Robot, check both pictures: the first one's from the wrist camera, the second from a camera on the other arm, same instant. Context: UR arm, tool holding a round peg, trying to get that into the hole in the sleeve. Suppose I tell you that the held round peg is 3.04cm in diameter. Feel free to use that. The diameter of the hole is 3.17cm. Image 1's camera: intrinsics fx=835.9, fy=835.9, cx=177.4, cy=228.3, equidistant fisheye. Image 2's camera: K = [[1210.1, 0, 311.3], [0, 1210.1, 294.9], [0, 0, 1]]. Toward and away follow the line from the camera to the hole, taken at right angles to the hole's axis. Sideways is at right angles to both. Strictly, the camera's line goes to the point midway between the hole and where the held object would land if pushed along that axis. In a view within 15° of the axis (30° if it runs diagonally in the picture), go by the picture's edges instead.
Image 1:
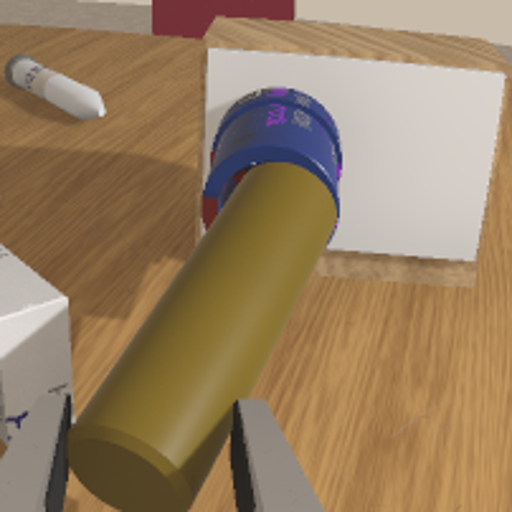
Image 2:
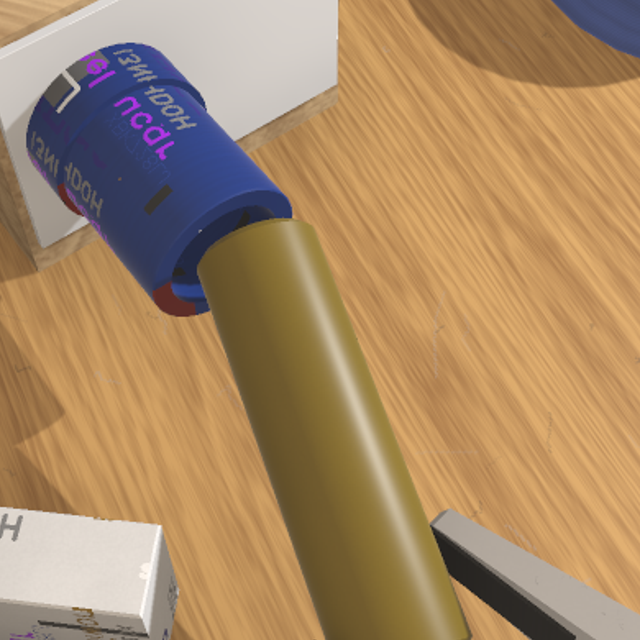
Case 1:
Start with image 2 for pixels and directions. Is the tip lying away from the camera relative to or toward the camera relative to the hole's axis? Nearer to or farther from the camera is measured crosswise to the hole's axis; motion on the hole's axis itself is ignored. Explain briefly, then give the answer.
Image 2: tip at (254, 244), hole at (225, 255)
Image 1: tip at (288, 202), hole at (269, 210)
Let g be the gap along the axis, d the offset away from image 2's camera, and s the offset to the right in image 2
s ≈ 6.9 mm
In image 2 it looks 2.7 mm out along the axis: 0.86 g + 0.51 d - 0.01 s = 2.7
In image 1 it looks -3.1 mm out along the axis: 0.4 g + 0.84 d - 0.36 s = -3.1
Solving: g = 5.1 mm, d = -3.2 mm
Answer: toward
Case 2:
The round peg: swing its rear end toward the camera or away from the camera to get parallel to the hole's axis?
toward
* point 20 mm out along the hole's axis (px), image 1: (266, 239)
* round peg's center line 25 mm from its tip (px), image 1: (259, 254)
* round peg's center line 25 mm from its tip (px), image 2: (288, 337)
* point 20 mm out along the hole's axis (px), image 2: (272, 309)
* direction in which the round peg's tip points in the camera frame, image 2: [-0.34, -0.89, 0.31]
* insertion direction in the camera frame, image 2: [-0.60, -0.67, 0.45]
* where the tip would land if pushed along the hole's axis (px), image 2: (242, 231)
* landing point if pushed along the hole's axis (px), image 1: (289, 196)
